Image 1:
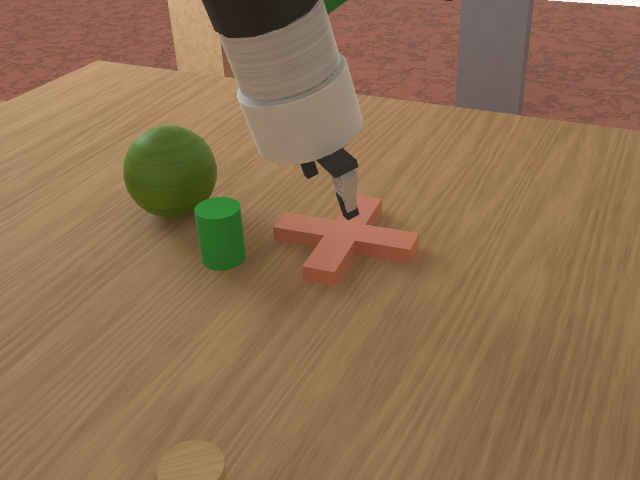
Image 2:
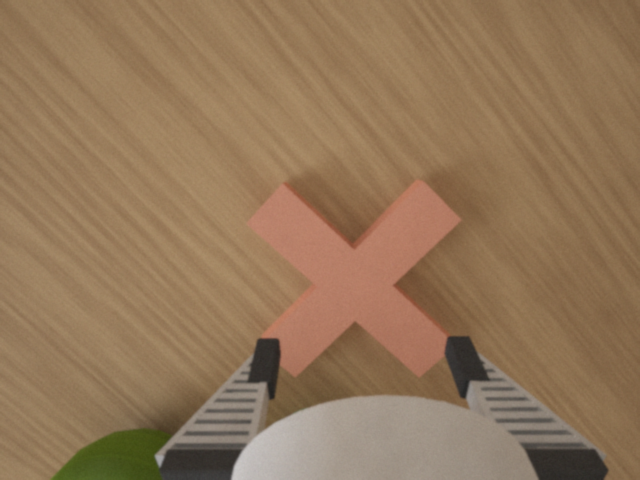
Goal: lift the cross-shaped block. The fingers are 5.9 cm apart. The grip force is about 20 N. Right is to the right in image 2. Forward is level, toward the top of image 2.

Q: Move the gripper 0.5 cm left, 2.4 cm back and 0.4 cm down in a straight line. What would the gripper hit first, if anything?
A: Nothing
